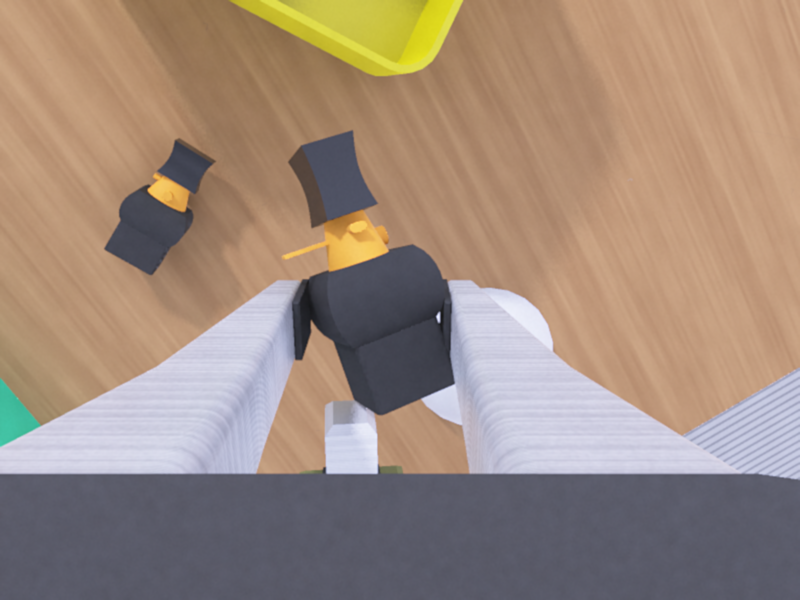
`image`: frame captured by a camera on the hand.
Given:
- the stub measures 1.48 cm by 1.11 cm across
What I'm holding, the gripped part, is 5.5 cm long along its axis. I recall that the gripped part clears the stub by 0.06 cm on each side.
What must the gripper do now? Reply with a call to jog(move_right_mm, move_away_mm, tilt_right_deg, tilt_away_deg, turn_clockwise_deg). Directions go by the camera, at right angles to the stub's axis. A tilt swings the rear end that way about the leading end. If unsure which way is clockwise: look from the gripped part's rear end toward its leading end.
jog(-12.1, 2.3, 18, -12, 15)
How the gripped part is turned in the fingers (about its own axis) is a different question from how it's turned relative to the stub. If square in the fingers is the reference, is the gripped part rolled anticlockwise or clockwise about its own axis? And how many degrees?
Anticlockwise, 19°
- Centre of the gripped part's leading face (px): (404, 391)
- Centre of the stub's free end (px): (349, 411)
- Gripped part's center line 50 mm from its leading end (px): (327, 171)
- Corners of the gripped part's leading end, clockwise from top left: (353, 400), (424, 370), (460, 382), (379, 417)
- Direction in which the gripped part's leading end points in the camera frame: [0.32, 0.94, 0.11]
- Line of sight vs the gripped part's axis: 76°
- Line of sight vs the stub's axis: 62°
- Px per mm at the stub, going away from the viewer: 2.1
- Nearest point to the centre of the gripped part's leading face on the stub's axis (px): (349, 388)
